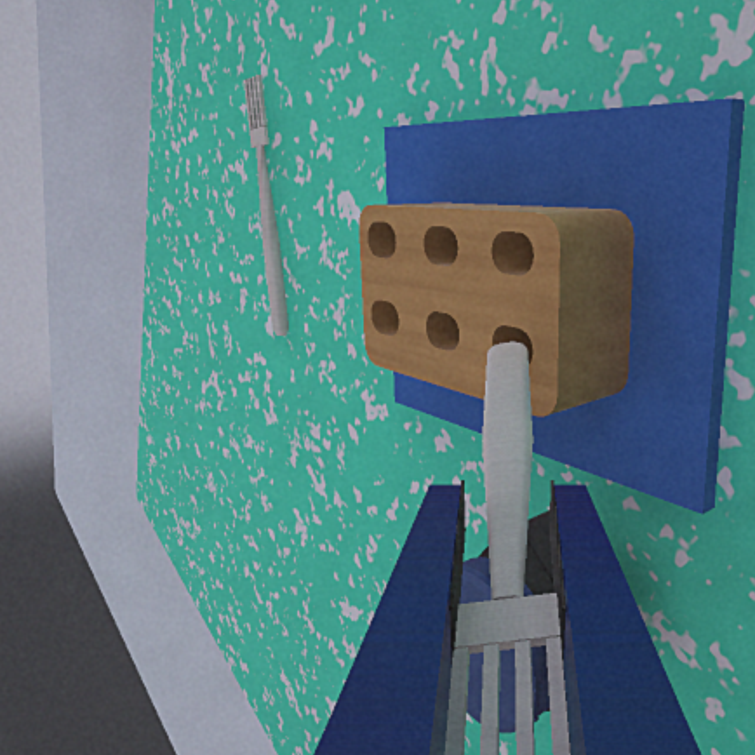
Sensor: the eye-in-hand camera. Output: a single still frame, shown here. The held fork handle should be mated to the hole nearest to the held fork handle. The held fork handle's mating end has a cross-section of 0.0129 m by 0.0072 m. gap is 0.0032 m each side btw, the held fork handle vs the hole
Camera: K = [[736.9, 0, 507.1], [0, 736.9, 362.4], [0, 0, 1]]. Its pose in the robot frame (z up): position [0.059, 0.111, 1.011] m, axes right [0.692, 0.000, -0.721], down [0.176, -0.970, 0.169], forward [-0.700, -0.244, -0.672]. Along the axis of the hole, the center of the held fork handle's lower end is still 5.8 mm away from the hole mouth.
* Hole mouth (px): [511, 347]
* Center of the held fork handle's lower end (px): [507, 348]
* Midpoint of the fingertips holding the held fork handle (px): [507, 505]
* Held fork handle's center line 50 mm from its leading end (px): [507, 430]
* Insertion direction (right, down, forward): [0.72, -0.17, 0.67]
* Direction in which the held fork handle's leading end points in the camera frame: [0.00, -0.44, 0.90]
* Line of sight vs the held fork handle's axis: 25 deg
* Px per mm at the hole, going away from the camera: 2.1
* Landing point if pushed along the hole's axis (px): [520, 346]
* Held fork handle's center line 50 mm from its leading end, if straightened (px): [375, 377]
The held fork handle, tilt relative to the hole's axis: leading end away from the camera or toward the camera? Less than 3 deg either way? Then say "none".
Away
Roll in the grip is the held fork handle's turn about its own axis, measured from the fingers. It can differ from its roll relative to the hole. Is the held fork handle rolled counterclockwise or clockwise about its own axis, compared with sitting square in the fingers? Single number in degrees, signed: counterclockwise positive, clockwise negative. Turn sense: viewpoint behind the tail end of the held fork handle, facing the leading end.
9
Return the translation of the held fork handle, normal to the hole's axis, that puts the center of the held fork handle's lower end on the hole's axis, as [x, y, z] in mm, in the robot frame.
[-3.9, -1.0, 0.0]
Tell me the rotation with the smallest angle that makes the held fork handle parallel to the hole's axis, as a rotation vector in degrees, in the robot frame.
[-13, -45, 0]
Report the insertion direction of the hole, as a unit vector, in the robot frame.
[0.00, 0.00, -1.00]
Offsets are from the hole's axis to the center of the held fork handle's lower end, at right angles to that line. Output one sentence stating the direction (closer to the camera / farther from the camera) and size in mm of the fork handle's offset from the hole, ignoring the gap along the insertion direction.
The fork handle is 4.1 mm closer to the camera.
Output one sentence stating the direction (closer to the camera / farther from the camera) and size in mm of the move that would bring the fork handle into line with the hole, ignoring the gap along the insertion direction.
Move it 4.1 mm farther from the camera.
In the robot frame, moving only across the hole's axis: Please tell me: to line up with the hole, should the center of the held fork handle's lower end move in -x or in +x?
-x
